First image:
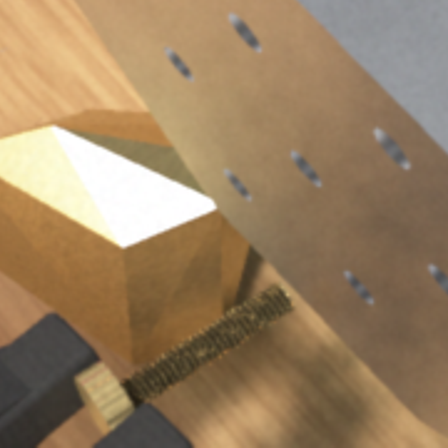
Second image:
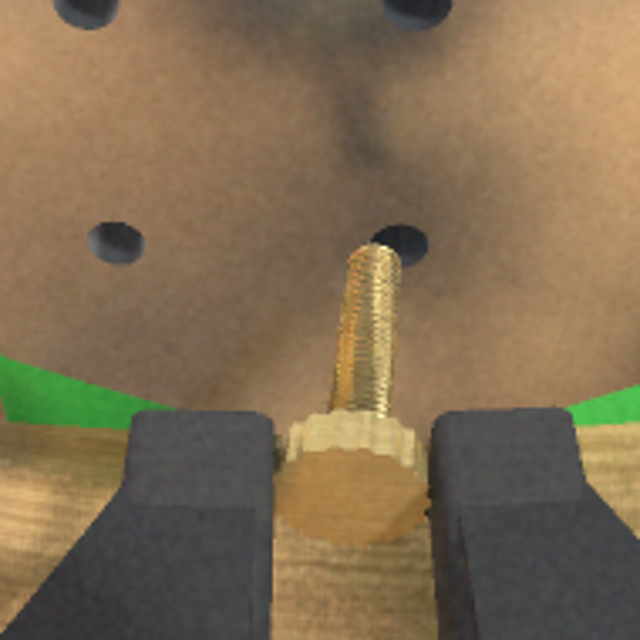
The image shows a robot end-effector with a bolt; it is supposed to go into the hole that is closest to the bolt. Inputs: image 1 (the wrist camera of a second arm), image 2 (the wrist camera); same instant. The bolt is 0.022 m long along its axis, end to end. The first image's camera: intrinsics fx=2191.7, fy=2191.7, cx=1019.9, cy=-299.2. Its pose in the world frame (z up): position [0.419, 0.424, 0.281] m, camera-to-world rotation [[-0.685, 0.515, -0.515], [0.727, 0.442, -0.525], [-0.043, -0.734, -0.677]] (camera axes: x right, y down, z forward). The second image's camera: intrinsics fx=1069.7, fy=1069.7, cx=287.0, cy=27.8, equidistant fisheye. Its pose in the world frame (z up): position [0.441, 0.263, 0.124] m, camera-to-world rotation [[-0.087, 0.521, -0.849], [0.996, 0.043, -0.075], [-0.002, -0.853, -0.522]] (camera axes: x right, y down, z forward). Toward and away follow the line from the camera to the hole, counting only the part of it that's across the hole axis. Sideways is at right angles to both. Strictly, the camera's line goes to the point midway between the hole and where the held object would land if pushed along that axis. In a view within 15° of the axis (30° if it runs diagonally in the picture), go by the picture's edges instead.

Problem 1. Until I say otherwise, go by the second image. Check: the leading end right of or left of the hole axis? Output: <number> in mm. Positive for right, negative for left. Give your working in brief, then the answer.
Leading end at (374, 264), hole at (398, 246)
Gap along the axis ≈ 6.8 mm
Pushed straight in, it lands at (370, 204)
Its miss has a component of 24.5 px left
Scale that way ≈ 12.44 px/mm
Offset = 24.5 / 12.44 = 2.0 mm
Final answer: -2.0

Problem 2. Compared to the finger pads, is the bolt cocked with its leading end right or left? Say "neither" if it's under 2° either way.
right

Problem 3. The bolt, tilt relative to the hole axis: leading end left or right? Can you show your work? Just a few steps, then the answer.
Leading end at (374, 264)
20 mm back along its center line: (352, 469)
If it were straight, that would be at (389, 488)
The difference has a component of 34.8 px left
At about 16.63 px/mm, that's 34.8 / 16.63 = 2.1 mm
Its tail end leans asin(2.1 / 20) = 6° that way, so its leading end points right
Final answer: right

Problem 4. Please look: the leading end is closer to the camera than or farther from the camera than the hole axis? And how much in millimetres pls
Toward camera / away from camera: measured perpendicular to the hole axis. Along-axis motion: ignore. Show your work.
The second image: leading end at (374, 264), hole at (398, 246)
The first image: leading end at (286, 294), hole at (359, 287)
Let g be the gap along the axis, d the offset away from the second image's camera, and s the offset to the right in the second image
s ≈ -2.0 mm
In the second image it looks 1.1 mm out along the axis: 0.69 g + 0.73 d + 0.01 s = 1.1
In the first image it looks 6.2 mm out along the axis: 0.98 g + 0.15 d - 0.13 s = 6.2
Solving: g = 6.8 mm, d = -4.9 mm
Final answer: closer, 4.9 mm

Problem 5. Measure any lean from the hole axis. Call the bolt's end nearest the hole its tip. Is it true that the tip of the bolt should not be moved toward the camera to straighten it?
No

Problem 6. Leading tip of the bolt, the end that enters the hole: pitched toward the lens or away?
Away
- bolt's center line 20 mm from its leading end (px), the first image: (118, 402)
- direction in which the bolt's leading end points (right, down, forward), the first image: [0.72, -0.43, 0.55]
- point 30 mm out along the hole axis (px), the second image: (427, 568)
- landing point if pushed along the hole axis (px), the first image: (335, 253)

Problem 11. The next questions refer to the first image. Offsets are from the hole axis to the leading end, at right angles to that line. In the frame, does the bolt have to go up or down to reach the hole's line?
It has to go down in the frame.

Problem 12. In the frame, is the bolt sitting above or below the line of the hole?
Above
